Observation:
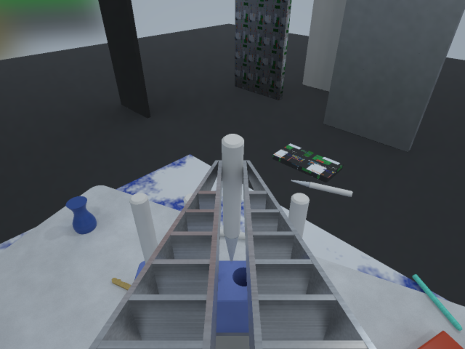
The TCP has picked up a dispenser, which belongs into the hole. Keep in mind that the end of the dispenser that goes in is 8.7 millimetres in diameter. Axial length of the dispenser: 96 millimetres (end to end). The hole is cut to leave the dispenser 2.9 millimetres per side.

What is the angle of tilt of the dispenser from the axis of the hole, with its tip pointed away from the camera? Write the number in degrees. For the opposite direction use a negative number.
9

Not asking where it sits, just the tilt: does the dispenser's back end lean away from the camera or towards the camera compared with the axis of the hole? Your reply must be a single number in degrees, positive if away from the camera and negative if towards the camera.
-9

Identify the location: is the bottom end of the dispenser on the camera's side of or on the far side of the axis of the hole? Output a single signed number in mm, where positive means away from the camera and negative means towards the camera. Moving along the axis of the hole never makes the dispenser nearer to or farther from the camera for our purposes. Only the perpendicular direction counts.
3.4

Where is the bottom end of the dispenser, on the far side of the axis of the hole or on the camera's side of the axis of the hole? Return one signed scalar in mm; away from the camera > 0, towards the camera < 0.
3.4
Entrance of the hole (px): (243, 276)
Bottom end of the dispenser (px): (231, 260)
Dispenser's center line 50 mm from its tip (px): (232, 209)
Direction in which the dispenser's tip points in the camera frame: [-0.01, 0.72, 0.69]
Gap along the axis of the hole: 11.8 mm
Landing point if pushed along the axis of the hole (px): (231, 271)
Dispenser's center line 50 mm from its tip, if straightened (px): (231, 198)
